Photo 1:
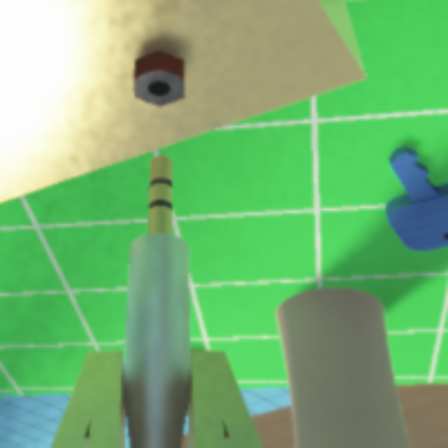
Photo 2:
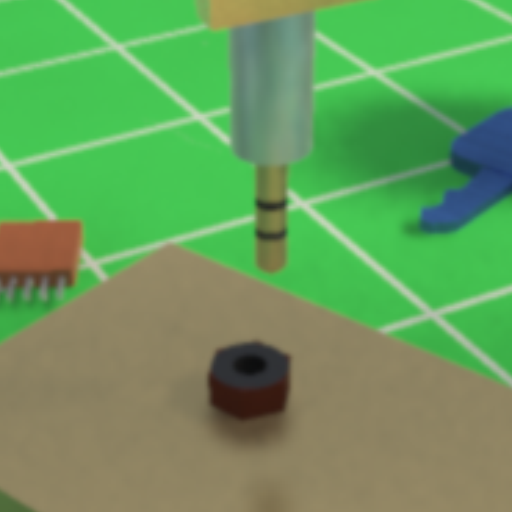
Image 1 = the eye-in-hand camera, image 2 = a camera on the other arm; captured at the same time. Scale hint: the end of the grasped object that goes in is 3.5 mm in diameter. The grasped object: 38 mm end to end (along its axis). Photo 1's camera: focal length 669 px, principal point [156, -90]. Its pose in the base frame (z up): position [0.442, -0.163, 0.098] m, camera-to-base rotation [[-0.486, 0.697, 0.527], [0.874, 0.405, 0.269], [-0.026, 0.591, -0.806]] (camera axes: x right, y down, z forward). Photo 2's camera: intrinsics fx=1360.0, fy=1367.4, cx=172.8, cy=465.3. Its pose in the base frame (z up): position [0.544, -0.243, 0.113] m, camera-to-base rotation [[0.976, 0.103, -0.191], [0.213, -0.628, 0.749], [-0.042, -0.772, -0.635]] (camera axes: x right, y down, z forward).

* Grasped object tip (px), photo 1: [161, 159]
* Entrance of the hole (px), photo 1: [159, 88]
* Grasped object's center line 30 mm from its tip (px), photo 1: [156, 381]
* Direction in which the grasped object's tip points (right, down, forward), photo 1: [0.03, -0.59, 0.81]
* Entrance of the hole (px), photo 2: [249, 365]
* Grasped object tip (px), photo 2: [270, 267]
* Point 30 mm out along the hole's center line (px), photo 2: [247, 112]
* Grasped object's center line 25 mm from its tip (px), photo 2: [271, 39]
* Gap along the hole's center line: 12 mm
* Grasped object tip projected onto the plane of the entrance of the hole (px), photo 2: [270, 357]
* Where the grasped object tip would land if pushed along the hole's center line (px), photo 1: [163, 98]
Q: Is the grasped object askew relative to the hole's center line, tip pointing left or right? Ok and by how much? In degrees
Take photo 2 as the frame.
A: 0°
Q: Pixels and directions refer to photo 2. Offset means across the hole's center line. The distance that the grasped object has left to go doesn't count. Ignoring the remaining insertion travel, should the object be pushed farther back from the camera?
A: No.
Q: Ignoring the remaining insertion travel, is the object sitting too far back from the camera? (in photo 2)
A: Yes.
